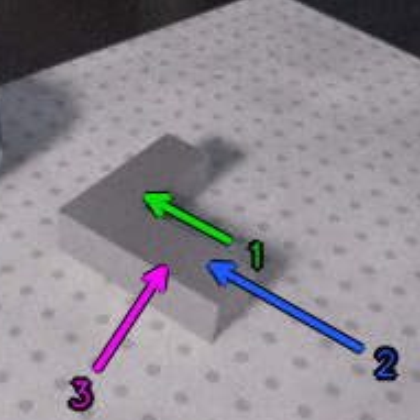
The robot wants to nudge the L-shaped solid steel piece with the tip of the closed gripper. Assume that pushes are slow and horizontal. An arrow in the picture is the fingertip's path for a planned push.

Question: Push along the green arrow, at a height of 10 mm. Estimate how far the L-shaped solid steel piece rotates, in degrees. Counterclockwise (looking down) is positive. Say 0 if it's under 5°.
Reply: 12
